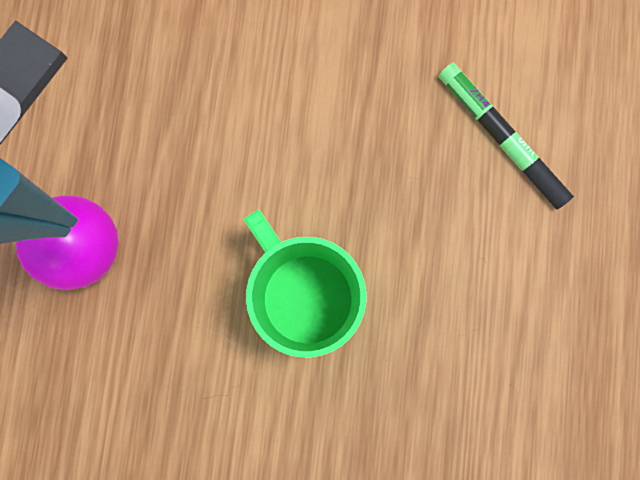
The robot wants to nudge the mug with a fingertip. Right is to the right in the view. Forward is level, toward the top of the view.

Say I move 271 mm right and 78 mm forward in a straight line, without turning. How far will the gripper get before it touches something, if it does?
All the way
